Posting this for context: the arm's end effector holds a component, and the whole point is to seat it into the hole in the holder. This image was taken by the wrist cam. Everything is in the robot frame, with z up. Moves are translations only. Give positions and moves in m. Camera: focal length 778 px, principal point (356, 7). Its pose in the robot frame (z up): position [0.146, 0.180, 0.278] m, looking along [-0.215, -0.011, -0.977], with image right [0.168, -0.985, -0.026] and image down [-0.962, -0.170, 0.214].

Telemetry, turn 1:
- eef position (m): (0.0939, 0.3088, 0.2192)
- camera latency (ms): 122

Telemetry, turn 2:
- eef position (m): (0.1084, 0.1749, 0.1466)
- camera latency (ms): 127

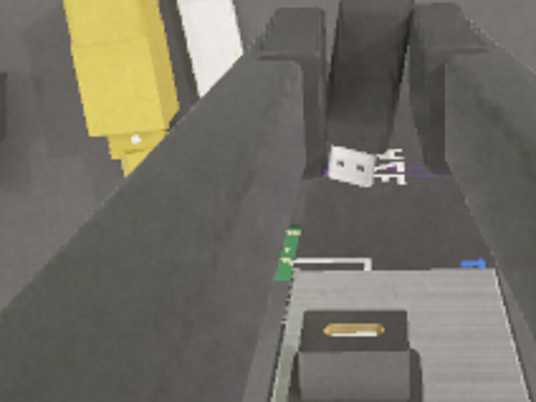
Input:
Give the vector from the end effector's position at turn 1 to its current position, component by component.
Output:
(0.0145, -0.1339, -0.0726)
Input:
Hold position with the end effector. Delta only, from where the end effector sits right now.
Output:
(0.0000, 0.0000, 0.0000)
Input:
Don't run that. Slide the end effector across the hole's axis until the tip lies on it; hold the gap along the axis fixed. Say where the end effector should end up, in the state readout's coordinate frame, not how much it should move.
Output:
(0.1087, 0.1736, 0.1727)
